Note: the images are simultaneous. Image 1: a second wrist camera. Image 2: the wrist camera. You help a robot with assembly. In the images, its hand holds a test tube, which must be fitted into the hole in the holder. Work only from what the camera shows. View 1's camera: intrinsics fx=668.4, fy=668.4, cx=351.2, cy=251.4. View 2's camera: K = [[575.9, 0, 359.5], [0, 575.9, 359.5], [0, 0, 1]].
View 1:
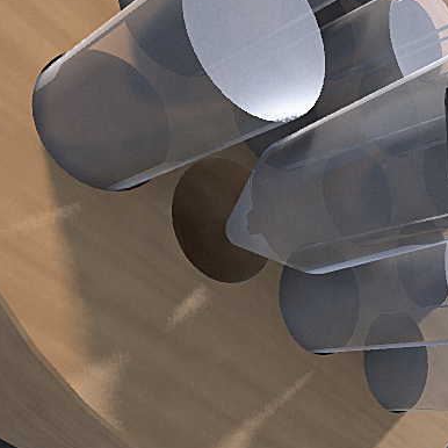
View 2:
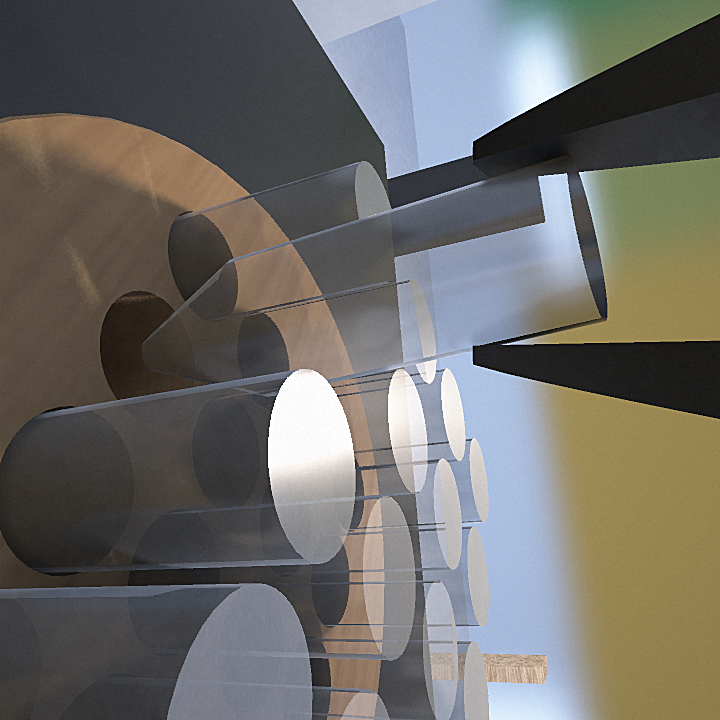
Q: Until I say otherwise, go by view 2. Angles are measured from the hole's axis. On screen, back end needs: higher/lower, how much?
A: Lower, 3°
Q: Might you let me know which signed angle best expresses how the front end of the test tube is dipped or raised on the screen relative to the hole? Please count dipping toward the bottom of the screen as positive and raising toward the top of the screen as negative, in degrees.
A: +3°
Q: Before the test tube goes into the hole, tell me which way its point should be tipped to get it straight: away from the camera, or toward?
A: Away
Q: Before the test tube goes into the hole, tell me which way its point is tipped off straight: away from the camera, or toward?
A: Toward
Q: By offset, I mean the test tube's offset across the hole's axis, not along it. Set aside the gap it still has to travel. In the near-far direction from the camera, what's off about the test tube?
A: It's too near the camera.
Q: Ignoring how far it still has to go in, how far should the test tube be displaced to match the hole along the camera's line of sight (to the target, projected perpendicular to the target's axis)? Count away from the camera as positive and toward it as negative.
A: +3.3 mm
